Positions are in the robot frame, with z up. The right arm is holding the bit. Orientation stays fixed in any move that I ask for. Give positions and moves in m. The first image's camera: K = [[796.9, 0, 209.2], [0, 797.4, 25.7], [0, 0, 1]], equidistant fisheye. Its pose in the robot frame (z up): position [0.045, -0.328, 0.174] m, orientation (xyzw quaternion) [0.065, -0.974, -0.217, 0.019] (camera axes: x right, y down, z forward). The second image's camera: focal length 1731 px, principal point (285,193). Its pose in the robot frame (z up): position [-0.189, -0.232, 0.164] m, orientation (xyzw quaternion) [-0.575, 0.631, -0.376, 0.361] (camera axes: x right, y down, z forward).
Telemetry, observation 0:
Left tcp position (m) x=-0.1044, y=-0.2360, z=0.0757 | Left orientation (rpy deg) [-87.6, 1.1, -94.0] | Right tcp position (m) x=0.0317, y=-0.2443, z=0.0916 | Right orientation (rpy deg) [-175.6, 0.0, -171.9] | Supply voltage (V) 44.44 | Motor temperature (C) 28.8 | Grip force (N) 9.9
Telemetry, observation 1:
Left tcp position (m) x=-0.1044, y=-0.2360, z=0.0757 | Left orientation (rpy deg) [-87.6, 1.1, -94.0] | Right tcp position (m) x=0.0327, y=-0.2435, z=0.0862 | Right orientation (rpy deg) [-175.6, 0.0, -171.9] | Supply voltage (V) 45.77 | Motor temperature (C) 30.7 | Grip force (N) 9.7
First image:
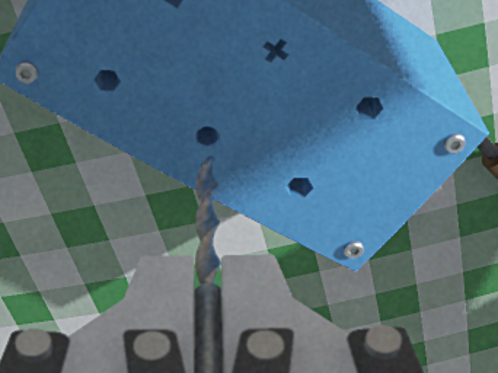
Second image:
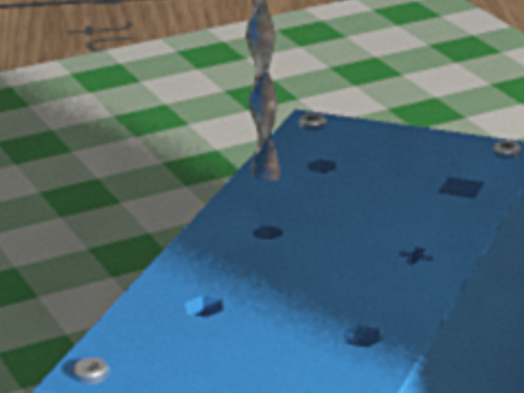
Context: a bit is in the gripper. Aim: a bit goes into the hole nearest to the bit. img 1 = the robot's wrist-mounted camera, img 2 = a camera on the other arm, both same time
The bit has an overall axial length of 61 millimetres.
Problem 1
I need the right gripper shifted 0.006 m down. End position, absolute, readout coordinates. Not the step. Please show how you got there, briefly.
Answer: Now at x=0.0327, y=-0.2435, z=0.0862
Move by x=0.0000, y=0.0000, z=-0.0060
x: 0.0327 + 0.0000 = 0.0327
y: -0.2435 + 0.0000 = -0.2435
z: 0.0862 - 0.0060 = 0.0802
So: x=0.0327, y=-0.2435, z=0.0802
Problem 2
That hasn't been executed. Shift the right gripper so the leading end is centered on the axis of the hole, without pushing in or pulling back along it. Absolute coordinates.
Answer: x=0.0327, y=-0.2436, z=0.0862
